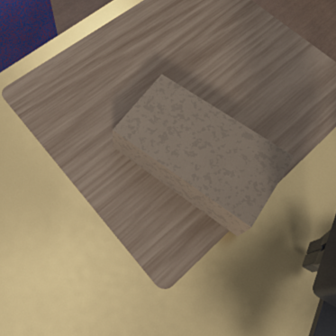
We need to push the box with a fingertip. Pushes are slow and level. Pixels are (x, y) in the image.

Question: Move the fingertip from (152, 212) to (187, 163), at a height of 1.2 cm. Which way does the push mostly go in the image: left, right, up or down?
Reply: up

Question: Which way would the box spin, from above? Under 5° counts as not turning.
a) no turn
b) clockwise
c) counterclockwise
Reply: a
